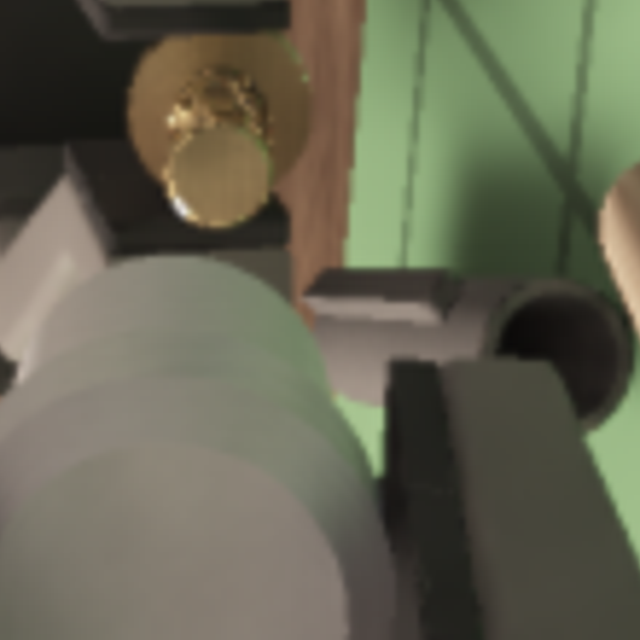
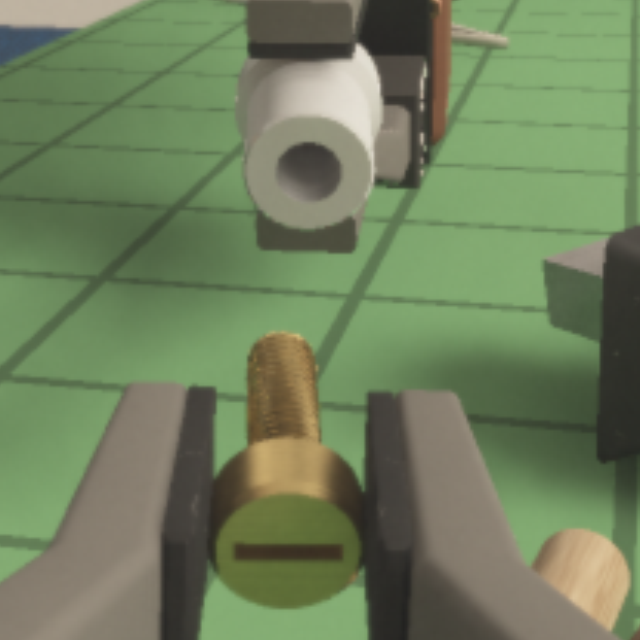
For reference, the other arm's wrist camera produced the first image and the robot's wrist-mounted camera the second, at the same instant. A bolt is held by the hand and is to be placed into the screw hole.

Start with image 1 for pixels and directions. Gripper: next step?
Swing the bolt's tail end 2° towards the camera, pivoting on its tip. Move the bolt 2.0 mm left and 2.4 mm away from the camera. Then push it straight in.

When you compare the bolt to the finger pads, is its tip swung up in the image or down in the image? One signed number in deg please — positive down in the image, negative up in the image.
-2
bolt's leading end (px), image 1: [218, 175]
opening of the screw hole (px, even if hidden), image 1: [172, 407]
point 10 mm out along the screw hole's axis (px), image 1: [176, 340]
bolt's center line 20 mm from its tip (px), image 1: [220, 110]
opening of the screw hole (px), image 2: [308, 172]
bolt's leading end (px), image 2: [281, 359]
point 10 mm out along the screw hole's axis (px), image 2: [308, 216]
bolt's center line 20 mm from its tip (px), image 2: [286, 509]
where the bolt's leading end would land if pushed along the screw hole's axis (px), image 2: [286, 189]
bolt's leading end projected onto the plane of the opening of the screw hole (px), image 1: [219, 355]

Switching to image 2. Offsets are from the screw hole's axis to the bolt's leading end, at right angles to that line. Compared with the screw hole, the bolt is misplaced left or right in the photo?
Left

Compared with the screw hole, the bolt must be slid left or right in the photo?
Right
